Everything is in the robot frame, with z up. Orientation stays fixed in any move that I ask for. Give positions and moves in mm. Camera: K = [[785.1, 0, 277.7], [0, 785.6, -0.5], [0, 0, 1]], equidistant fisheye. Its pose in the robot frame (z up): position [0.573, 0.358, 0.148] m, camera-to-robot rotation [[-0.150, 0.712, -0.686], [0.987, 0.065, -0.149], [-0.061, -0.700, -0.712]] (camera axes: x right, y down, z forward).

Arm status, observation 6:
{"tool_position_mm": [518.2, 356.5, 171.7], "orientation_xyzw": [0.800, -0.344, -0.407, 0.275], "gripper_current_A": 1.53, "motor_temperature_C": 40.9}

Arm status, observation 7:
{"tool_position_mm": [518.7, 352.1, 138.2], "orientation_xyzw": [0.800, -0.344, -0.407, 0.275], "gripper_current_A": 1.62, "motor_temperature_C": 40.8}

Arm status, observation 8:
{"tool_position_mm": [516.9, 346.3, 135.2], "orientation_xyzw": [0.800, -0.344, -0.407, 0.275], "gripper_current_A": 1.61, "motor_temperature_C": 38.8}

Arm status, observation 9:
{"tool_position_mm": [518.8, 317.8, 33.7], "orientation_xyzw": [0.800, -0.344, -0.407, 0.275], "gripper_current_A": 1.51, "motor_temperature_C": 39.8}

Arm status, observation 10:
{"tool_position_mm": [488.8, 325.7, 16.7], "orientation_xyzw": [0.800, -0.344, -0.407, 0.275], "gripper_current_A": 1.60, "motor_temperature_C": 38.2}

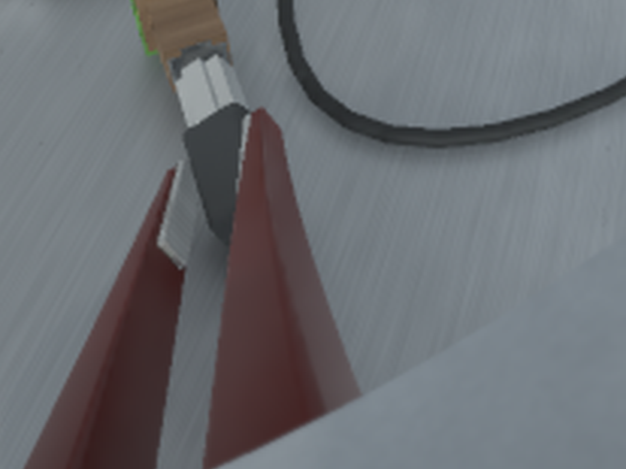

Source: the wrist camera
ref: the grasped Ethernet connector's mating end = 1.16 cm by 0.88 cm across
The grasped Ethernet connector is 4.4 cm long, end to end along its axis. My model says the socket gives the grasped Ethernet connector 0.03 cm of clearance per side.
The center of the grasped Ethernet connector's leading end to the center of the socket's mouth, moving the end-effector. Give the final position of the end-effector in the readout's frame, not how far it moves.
[485.8, 324.0, 16.7]
